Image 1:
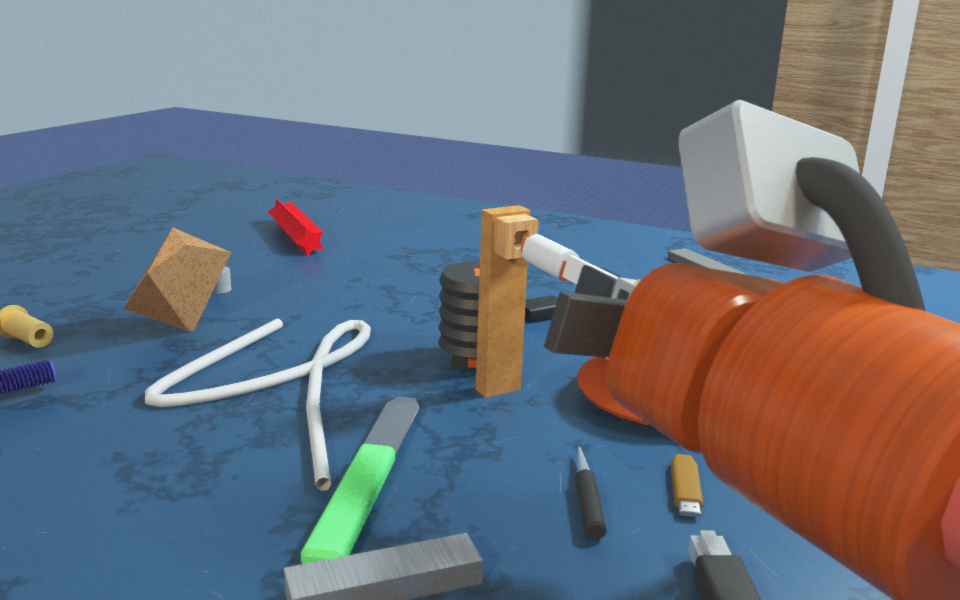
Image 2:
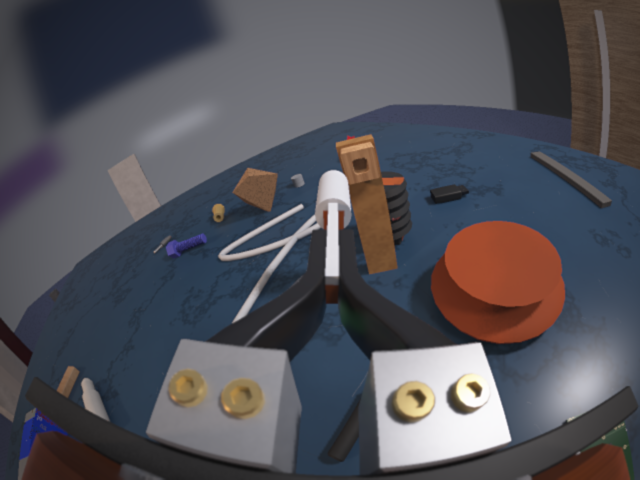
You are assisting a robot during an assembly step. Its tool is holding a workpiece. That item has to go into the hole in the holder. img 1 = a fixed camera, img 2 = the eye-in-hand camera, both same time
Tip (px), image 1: [527, 245]
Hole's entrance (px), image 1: [521, 239]
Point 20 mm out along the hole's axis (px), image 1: [546, 251]
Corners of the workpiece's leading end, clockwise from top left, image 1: [523, 236], [536, 238], [532, 253], [519, 251]
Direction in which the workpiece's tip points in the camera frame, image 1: [-0.49, -0.32, 0.81]
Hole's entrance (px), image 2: [360, 166]
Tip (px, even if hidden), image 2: [333, 179]
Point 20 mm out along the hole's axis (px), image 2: [364, 180]
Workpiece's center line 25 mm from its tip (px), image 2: [333, 208]
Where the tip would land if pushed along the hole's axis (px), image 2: [333, 162]
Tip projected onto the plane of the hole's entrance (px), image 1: [498, 230]
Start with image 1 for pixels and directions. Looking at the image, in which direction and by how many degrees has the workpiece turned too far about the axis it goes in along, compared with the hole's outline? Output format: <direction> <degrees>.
clockwise 15
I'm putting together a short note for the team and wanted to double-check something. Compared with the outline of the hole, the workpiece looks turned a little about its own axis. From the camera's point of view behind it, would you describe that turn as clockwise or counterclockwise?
Clockwise
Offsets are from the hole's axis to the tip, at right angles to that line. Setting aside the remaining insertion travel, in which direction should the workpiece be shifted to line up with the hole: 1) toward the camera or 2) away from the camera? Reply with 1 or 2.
2
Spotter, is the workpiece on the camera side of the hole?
Yes
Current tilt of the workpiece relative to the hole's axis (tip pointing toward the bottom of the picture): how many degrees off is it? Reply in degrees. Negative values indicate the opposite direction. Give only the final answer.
0
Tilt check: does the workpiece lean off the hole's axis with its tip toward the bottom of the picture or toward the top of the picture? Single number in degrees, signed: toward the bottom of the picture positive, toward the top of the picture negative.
0
